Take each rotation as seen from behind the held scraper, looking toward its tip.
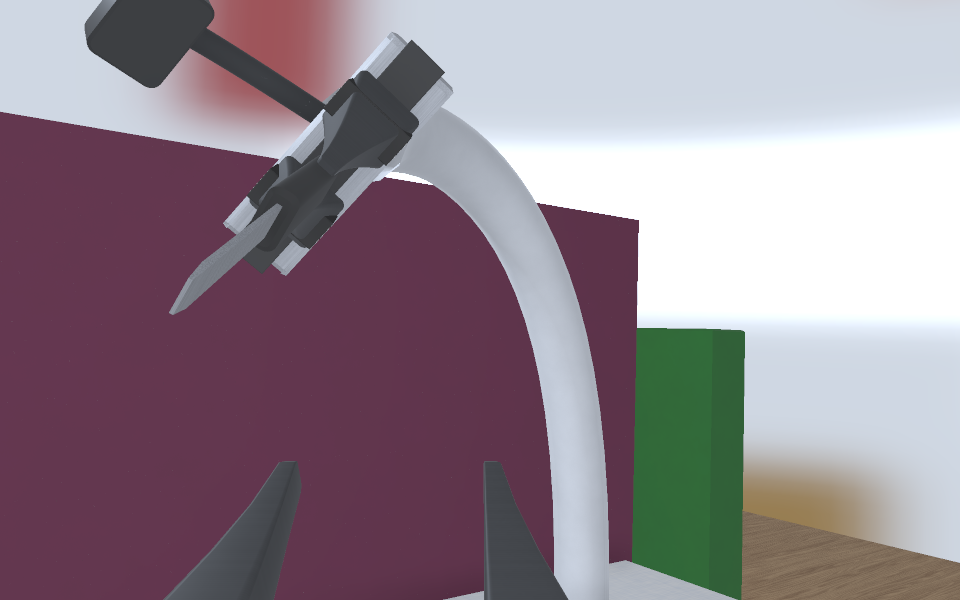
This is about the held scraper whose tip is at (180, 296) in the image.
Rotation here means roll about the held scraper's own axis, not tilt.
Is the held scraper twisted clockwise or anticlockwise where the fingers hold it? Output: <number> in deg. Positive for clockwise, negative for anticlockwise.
+10
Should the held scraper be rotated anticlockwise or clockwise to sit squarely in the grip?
anticlockwise
